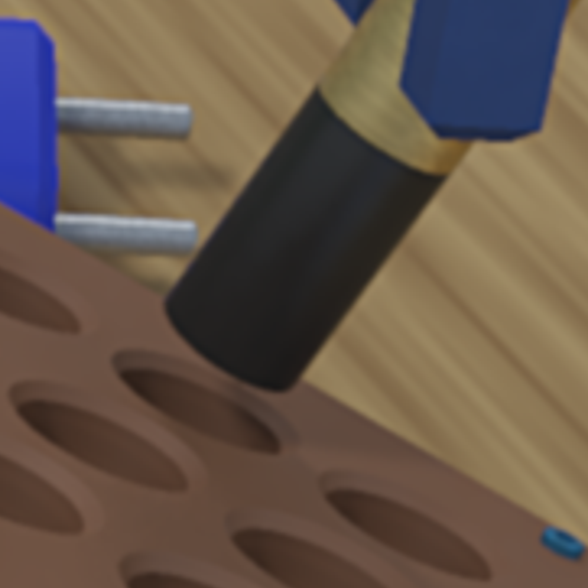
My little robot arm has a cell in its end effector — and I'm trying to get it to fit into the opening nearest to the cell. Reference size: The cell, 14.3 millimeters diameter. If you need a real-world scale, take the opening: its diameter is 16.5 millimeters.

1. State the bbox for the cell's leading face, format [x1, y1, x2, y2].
[161, 295, 293, 395]
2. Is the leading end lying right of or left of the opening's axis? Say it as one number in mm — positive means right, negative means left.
-1
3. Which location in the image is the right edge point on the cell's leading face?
[292, 389]
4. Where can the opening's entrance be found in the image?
[206, 401]
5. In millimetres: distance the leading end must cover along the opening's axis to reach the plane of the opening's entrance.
6 mm
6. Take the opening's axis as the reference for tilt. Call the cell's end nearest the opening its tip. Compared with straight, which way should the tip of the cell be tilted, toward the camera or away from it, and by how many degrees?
Toward the camera, 4°
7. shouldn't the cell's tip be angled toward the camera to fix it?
yes
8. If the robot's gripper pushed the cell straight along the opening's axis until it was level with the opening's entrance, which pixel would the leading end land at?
[198, 402]
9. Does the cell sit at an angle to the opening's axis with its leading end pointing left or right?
left
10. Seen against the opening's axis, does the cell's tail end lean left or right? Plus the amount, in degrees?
right, 9 deg
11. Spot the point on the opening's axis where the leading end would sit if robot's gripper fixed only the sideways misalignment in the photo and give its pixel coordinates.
[234, 344]
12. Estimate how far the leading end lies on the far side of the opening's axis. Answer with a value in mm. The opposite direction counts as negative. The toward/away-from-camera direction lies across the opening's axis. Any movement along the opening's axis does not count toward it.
-1
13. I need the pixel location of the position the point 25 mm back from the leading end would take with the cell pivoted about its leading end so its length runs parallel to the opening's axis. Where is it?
[351, 99]
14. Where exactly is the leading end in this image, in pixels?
[227, 345]
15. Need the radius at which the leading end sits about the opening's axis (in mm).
1 mm
